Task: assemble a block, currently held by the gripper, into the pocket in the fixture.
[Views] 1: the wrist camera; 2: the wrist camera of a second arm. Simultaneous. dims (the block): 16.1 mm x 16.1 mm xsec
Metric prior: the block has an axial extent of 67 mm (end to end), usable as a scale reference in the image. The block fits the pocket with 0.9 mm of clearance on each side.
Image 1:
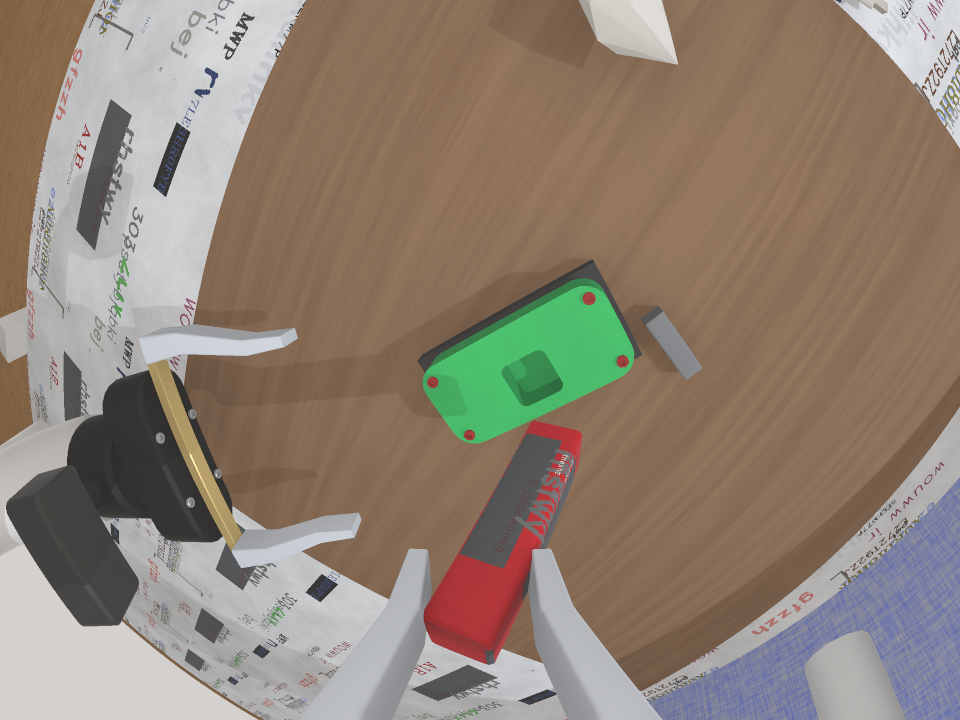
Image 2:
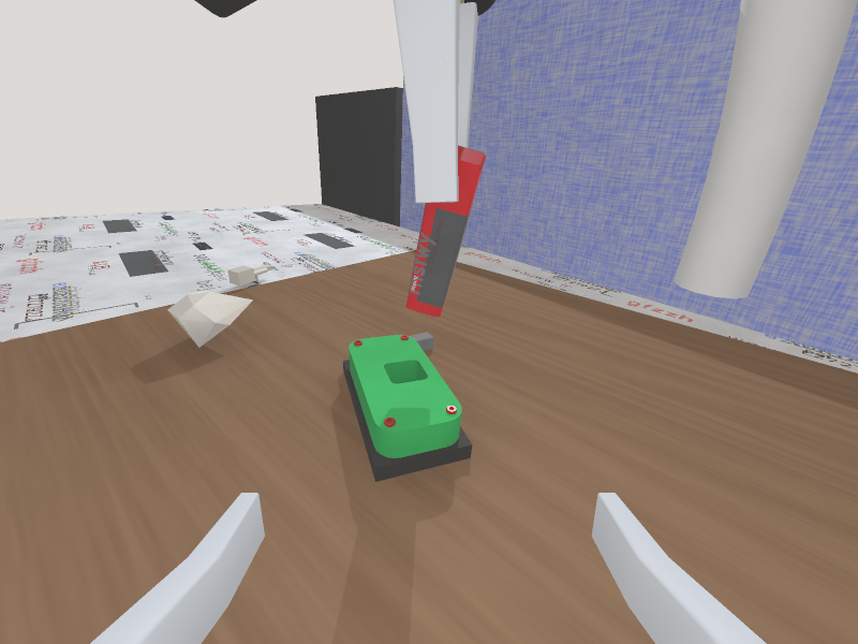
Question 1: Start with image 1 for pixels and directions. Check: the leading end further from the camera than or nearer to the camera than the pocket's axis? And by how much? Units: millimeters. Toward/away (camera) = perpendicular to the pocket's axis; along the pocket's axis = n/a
6.3 mm further
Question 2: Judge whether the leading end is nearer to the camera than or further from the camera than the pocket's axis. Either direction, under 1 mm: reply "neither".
further
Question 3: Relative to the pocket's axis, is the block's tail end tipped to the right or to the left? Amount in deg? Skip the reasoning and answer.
15 degrees left
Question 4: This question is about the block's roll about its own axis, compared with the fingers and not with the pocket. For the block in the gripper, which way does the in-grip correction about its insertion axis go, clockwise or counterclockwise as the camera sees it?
clockwise
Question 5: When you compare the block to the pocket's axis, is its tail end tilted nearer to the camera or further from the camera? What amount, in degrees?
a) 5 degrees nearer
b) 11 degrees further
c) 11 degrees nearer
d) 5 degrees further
b
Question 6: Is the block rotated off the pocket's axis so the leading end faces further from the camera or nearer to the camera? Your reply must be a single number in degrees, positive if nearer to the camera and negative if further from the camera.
+11
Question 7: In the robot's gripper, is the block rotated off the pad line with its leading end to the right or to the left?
right
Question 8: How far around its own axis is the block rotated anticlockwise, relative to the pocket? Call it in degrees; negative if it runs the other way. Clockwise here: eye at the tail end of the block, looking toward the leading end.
-32
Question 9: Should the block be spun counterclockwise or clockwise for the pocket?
Counterclockwise
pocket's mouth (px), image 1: [532, 379]
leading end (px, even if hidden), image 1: [555, 443]
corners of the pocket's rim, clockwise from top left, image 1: [498, 369], [541, 347], [565, 388], [523, 408]
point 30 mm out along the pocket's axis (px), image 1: [526, 420]
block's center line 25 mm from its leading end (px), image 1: [527, 505]
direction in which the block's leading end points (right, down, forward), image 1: [0.41, -0.51, 0.75]
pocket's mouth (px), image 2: [405, 371]
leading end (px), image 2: [426, 303]
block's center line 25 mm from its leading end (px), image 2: [436, 257]
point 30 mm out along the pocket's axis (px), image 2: [407, 313]
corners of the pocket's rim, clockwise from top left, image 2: [382, 364], [417, 359], [429, 378], [392, 384]
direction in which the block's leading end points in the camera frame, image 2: [-0.18, 0.72, 0.67]
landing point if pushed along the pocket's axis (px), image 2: [422, 363]
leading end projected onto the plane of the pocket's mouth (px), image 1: [556, 396]
